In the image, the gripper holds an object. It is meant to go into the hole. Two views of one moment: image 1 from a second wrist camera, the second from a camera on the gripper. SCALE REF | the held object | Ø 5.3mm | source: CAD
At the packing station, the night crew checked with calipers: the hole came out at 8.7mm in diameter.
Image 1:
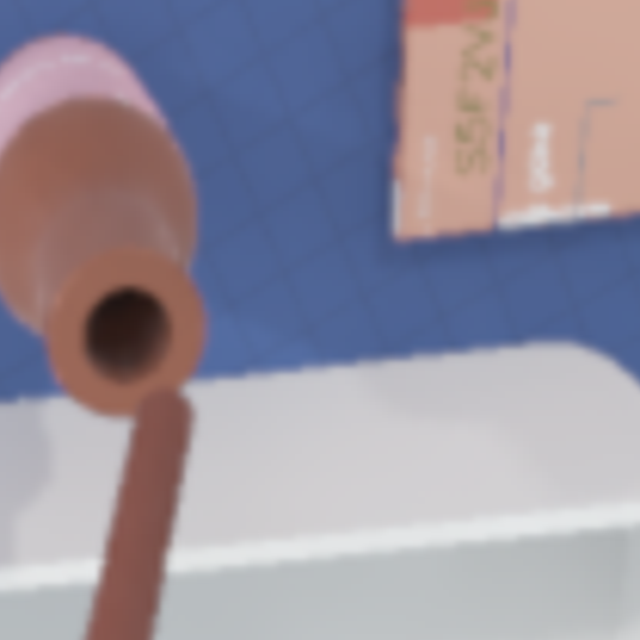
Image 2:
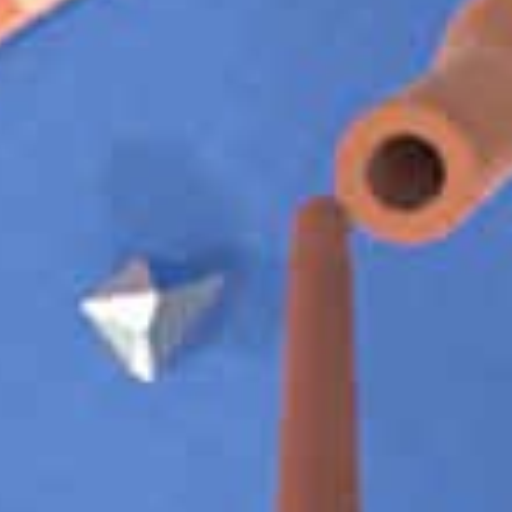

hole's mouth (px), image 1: (126, 336)
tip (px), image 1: (164, 417)
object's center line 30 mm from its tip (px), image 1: (120, 632)
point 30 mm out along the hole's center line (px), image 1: (155, 420)
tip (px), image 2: (321, 222)
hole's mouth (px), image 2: (405, 173)
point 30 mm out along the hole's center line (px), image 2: (301, 253)
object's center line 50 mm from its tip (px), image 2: (319, 424)
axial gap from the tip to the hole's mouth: 25 mm
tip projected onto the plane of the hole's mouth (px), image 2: (407, 158)
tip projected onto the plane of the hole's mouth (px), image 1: (139, 346)
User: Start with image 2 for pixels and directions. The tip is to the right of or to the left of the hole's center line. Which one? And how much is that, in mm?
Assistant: 0 mm
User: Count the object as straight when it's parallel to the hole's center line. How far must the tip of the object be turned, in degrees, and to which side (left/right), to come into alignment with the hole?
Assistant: 19 degrees, right
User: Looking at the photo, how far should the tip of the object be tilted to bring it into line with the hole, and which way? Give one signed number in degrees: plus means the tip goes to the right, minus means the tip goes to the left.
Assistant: 19°
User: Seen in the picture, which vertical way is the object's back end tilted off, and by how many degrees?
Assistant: Down, 2°
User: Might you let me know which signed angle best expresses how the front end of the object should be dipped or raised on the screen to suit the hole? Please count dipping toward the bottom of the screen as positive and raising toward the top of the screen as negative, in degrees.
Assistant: +2°
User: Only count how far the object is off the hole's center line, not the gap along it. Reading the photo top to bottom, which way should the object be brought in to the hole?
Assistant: Toward the bottom
